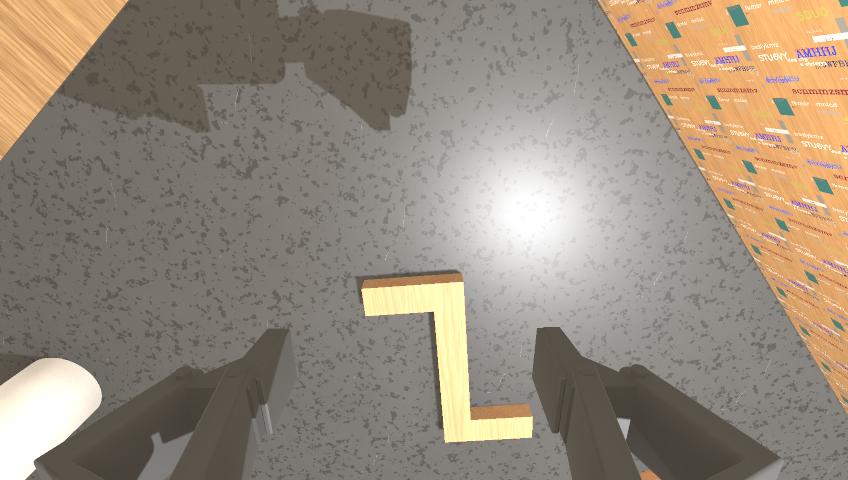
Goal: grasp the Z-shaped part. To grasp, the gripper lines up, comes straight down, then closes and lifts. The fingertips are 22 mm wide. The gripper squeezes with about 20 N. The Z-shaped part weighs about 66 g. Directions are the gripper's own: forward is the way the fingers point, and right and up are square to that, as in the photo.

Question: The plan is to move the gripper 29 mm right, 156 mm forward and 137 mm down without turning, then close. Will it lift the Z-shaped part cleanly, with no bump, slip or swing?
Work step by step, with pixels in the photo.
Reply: Open fingertips: (405, 373) and (508, 373)
Their height above the table: 23 mm
Way in: clear.
Between the pads: nothing. They close 7 mm short of it.
Answer: No.
